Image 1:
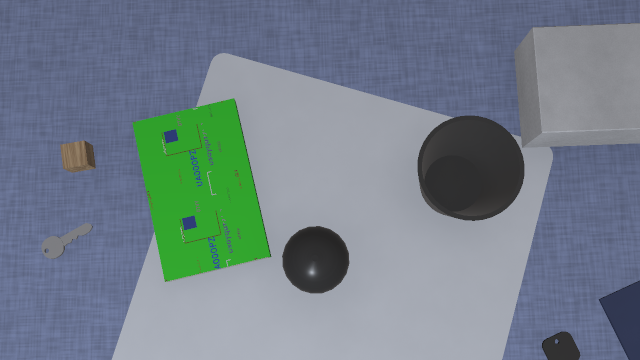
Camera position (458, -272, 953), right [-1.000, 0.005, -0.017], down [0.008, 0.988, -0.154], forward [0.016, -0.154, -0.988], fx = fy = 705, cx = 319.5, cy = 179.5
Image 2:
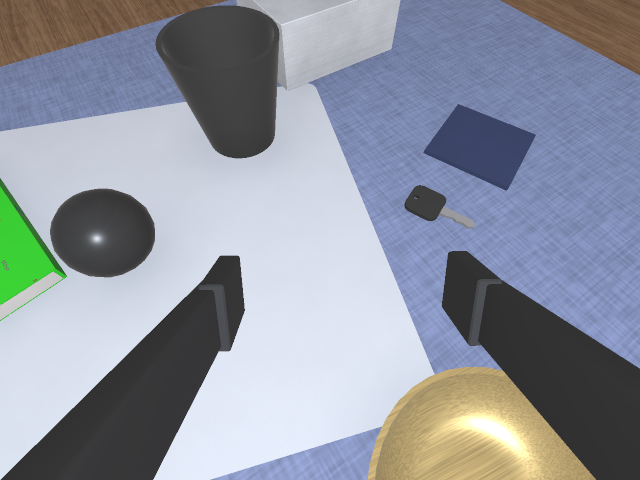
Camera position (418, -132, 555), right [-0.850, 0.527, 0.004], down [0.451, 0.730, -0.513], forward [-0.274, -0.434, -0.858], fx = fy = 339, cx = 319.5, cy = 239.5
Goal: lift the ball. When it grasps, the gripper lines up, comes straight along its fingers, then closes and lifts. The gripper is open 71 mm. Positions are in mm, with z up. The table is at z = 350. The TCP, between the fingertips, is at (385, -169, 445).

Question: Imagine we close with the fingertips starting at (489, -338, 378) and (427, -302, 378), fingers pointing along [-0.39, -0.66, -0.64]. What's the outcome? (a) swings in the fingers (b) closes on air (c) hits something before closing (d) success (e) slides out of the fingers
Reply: d
